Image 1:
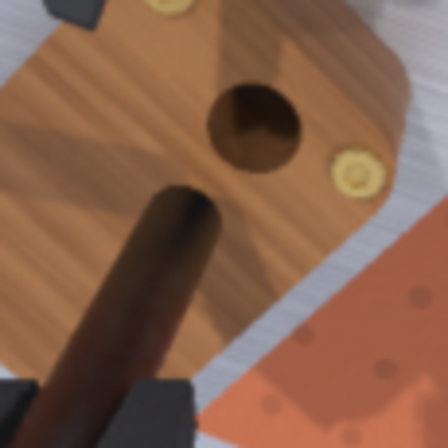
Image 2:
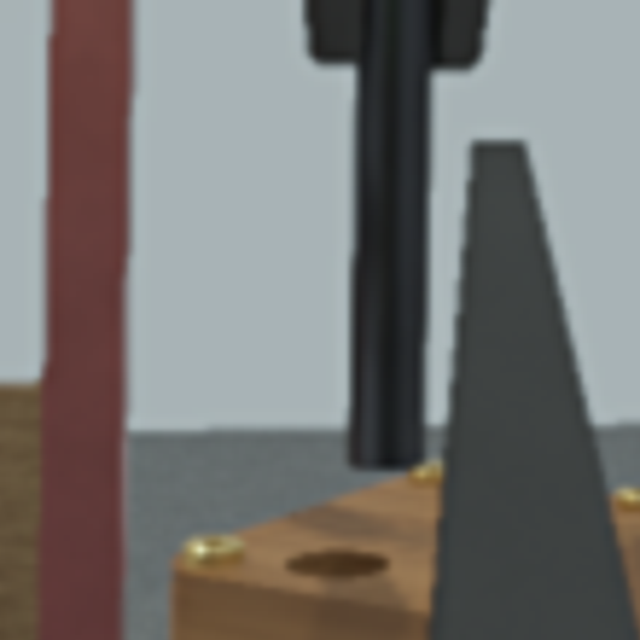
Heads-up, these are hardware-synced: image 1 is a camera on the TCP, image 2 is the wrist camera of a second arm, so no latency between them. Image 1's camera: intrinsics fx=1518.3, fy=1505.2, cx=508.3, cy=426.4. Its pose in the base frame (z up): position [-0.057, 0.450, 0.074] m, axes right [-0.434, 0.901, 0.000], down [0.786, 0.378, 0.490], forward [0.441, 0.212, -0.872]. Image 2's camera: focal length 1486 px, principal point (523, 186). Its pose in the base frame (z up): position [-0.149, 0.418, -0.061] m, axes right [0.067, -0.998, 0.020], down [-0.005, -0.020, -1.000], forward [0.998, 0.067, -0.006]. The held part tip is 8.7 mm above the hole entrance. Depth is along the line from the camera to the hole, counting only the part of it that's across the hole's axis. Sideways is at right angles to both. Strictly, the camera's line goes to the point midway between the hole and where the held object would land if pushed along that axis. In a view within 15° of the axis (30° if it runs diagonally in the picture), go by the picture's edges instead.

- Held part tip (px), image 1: (183, 221)
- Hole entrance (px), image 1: (254, 128)
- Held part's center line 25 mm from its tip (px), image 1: (138, 309)
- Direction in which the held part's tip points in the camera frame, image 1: [0.00, -0.49, 0.87]
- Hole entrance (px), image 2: (337, 563)
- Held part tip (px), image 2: (386, 464)
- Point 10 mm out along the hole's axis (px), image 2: (339, 471)
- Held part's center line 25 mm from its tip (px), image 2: (390, 246)
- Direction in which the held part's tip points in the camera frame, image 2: [-0.02, 1.00, 0.01]
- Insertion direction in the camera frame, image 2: [-0.02, 1.00, 0.01]
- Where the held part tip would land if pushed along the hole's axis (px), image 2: (385, 540)
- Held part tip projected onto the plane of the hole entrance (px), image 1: (196, 195)

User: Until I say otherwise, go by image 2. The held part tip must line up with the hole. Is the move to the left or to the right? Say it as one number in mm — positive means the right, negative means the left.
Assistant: -5

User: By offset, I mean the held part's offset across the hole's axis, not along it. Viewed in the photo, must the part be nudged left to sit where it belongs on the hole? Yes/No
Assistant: Yes

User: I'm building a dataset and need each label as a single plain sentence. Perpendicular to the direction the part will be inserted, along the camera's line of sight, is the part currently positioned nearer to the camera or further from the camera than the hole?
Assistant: It is positioned further from the camera.

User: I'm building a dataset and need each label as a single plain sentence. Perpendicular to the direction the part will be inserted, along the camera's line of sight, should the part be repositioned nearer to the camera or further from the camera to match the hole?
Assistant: It should be repositioned nearer to the camera.
